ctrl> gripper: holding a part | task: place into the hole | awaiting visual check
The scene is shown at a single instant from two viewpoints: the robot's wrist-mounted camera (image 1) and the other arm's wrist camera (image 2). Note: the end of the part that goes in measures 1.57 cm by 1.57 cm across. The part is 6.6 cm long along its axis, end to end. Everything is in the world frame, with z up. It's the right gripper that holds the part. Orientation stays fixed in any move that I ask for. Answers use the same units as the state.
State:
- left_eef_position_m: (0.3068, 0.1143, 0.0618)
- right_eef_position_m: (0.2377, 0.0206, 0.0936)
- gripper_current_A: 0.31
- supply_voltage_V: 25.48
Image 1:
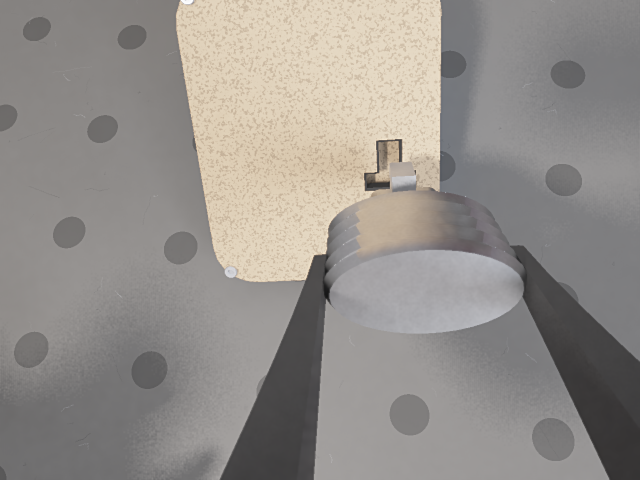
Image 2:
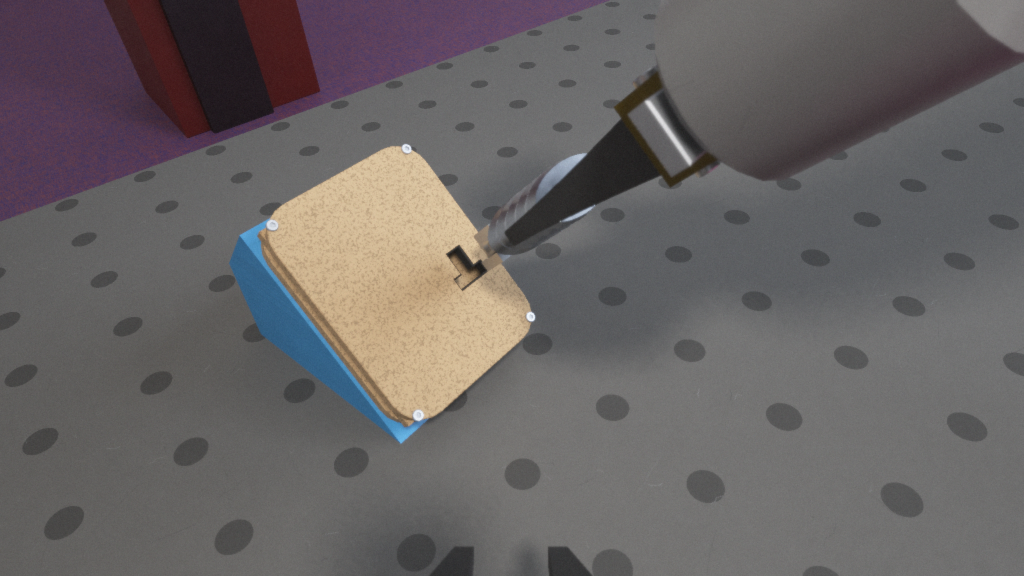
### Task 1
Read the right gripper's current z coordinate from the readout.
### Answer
0.0936
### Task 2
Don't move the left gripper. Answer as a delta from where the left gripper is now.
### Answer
(0.0000, 0.0000, 0.0000)
